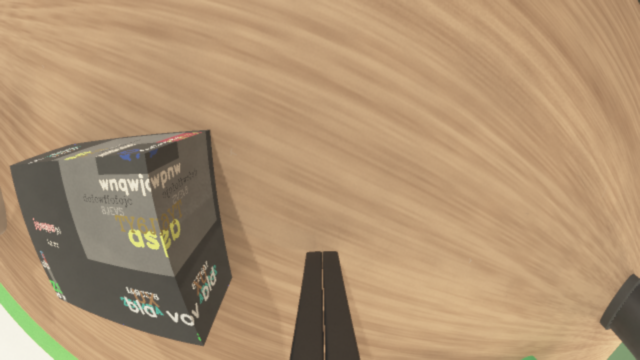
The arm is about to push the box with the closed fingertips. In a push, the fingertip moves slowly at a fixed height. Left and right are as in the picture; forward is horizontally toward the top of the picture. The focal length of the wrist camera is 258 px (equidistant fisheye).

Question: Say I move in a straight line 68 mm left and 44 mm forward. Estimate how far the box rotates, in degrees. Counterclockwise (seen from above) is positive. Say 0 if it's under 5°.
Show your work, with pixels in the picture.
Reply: The push goes from (322, 256) to (158, 158).
In the picture, it goes mostly left.
The center of mass is at (111, 228). Projected to the push's height, it's at (133, 212).
The push's line passes above the center of mass.
Pushing left, above the center of mass, turns it counterclockwise.
Answer: 25
